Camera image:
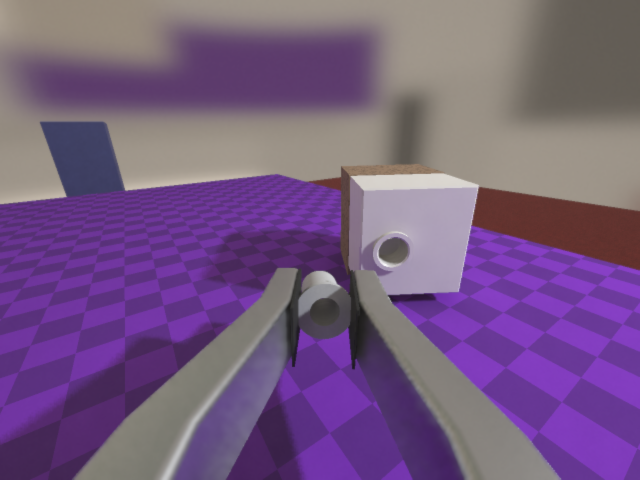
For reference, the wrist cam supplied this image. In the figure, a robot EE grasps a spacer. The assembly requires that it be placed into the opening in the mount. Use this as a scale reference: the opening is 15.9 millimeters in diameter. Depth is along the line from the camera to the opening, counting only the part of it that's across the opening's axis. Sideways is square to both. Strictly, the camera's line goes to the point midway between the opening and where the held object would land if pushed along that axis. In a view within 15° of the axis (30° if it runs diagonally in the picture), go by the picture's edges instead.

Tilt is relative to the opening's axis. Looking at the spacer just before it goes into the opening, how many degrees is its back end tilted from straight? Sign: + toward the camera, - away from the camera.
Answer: +10°

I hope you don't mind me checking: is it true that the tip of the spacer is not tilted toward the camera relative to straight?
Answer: Yes

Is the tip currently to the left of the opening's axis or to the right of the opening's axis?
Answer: left

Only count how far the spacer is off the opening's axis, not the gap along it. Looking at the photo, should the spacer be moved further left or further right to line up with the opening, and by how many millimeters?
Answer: Further right, 39 mm
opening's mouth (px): [393, 252]
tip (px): [319, 287]
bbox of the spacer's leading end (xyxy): [301, 270, 336, 304]
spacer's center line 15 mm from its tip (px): [322, 301]
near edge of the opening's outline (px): [389, 239]
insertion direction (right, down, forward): [-0.04, -0.37, 0.93]
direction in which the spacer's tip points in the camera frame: [-0.08, -0.18, 0.98]
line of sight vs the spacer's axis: 21°
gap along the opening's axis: 28 mm
